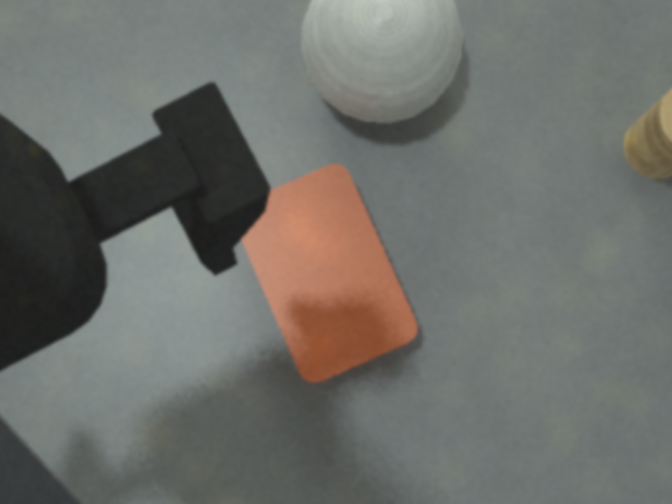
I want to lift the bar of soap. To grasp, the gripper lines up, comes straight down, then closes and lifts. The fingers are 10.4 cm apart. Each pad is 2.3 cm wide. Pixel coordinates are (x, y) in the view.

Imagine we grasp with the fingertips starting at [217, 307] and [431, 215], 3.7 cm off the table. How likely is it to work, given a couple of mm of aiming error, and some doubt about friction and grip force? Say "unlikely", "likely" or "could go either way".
unlikely
